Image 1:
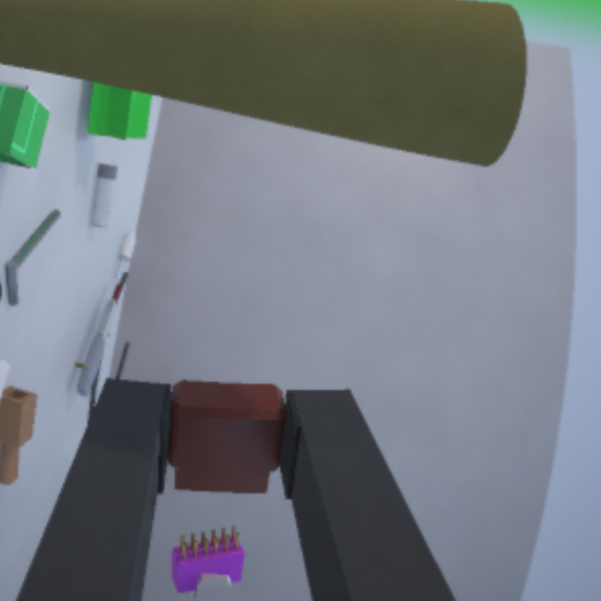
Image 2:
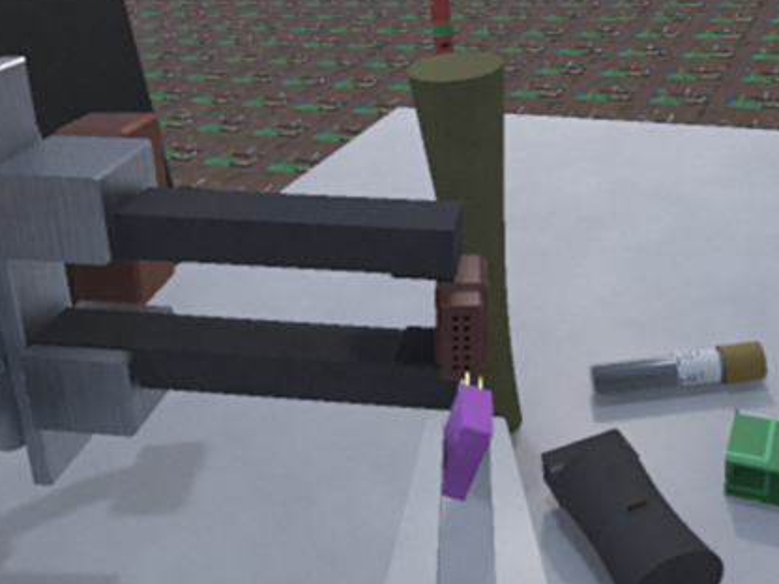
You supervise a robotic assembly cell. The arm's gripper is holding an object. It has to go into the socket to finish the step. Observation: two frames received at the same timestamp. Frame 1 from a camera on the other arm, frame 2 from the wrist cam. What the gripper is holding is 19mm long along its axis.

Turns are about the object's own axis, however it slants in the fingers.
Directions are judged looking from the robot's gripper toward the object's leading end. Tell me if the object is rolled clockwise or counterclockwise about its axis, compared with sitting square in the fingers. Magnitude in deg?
clockwise, 19 deg
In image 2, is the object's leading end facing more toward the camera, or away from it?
away
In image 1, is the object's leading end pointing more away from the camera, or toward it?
toward
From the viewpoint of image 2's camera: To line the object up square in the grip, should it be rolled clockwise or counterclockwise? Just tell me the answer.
counterclockwise
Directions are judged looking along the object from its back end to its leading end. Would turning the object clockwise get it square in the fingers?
no
